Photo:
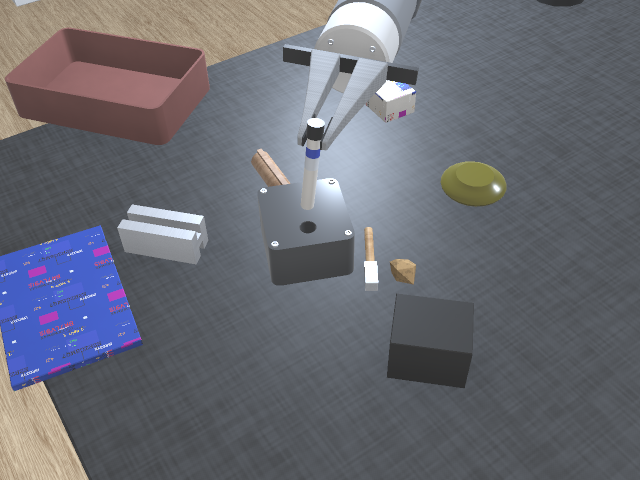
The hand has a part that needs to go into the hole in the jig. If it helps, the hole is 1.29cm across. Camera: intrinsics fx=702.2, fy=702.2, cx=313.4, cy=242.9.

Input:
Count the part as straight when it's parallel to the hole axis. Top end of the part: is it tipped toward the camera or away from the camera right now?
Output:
away

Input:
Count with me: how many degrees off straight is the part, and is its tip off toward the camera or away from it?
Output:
4 degrees, toward the camera.

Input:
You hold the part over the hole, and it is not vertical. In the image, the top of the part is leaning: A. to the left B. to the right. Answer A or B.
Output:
B

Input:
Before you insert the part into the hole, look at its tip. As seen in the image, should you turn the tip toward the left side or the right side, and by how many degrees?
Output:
The right side, 7 degrees
